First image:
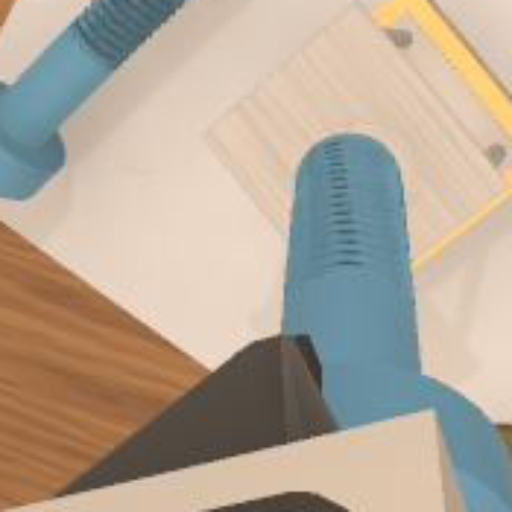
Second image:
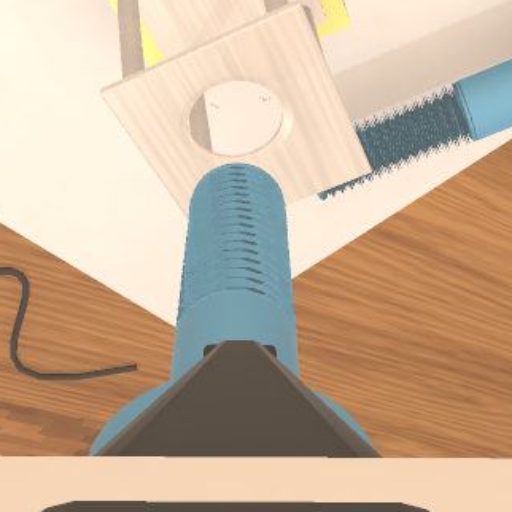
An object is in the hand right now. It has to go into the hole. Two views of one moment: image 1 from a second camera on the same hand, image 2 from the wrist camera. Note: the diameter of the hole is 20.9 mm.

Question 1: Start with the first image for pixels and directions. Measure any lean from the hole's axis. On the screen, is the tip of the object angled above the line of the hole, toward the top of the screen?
Yes

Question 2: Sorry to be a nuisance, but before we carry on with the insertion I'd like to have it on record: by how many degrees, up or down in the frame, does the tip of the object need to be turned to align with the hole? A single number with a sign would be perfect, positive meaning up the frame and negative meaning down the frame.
-17°

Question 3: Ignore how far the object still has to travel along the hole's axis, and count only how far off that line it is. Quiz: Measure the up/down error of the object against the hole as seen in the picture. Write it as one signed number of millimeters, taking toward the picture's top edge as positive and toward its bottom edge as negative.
+2.0 mm

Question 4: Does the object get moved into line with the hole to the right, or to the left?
left

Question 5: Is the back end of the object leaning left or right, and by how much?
Right, 12°

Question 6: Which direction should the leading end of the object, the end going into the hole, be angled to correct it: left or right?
right

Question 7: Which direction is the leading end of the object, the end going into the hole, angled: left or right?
left
